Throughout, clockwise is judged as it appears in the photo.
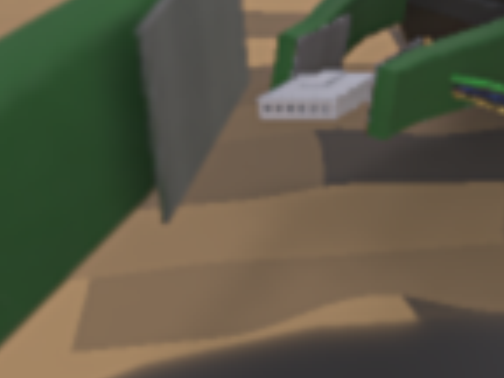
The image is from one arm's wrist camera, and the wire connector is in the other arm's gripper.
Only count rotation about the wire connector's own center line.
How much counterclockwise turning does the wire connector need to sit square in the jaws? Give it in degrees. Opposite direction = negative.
-18
